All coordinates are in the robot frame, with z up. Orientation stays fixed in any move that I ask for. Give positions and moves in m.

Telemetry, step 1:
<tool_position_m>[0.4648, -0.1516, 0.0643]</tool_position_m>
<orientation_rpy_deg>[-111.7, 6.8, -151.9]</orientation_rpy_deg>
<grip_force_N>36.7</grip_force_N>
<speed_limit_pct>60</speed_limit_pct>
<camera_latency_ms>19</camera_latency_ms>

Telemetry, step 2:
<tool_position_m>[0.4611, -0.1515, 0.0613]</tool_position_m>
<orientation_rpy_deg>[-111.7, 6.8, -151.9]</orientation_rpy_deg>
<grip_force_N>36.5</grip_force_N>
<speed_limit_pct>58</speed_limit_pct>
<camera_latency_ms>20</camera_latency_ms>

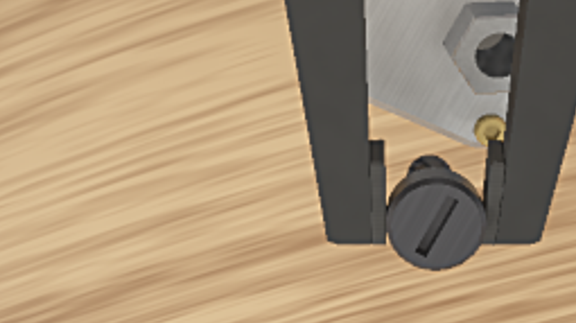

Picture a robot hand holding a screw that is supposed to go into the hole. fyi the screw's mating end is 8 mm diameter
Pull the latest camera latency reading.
20 ms

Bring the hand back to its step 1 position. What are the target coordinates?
[0.4648, -0.1516, 0.0643]
